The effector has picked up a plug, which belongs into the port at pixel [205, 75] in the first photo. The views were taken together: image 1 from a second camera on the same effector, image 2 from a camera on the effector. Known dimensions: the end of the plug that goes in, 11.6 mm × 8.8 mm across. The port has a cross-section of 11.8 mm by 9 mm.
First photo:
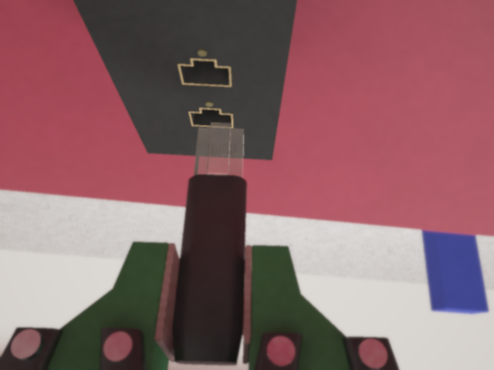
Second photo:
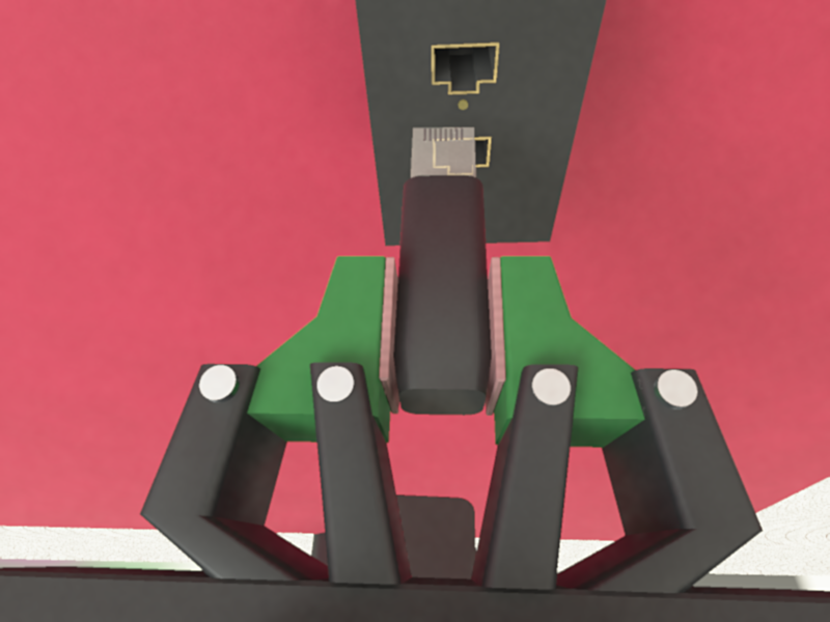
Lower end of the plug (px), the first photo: (221, 135)
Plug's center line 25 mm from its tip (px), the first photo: (215, 223)
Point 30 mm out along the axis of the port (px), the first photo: (192, 186)
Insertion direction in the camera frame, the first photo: [0.06, -0.92, 0.39]
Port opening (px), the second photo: (461, 152)
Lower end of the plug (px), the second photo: (443, 140)
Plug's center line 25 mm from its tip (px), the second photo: (442, 239)
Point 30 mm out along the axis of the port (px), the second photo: (469, 249)
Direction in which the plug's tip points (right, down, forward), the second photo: [0.03, -0.85, 0.53]
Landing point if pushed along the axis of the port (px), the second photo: (441, 110)
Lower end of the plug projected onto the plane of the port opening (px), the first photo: (224, 101)

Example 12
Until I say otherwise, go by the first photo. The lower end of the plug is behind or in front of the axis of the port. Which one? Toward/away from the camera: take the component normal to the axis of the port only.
Behind

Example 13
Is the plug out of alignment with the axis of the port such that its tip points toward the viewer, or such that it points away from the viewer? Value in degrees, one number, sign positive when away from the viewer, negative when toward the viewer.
6

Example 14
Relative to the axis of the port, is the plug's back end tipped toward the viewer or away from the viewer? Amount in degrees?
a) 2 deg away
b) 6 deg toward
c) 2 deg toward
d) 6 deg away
b

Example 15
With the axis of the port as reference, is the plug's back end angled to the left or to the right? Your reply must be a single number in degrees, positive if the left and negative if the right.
-1

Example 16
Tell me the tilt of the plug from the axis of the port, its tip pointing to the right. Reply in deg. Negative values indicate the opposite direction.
-1
